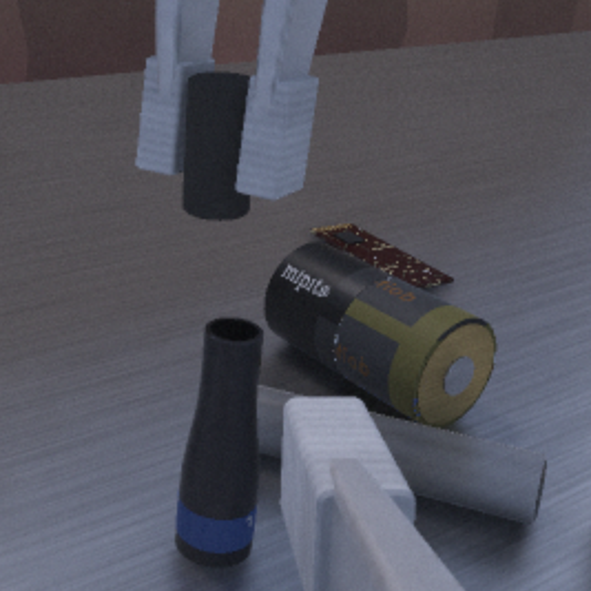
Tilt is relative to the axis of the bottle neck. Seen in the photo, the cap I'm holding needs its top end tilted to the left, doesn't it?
No
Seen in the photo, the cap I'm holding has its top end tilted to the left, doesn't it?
Yes
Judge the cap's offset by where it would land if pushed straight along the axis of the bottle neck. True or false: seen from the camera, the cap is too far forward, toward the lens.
False
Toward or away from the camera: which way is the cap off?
Away from the camera
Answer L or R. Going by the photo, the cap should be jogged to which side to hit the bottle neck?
R
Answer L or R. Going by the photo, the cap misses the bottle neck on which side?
L
